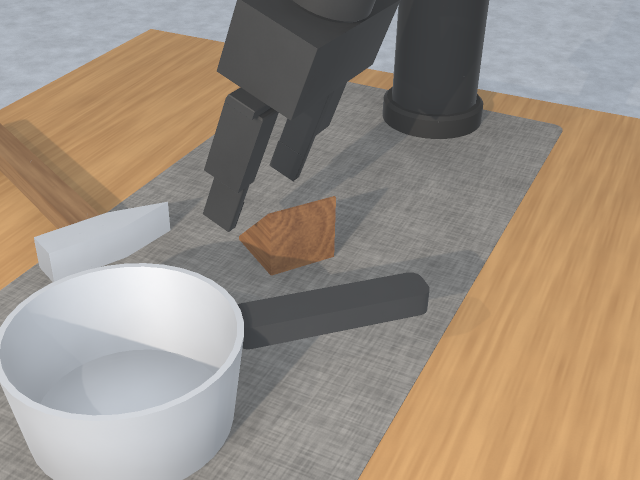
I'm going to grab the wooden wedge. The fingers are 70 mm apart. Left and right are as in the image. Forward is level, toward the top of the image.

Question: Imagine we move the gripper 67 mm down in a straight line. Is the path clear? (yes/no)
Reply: no
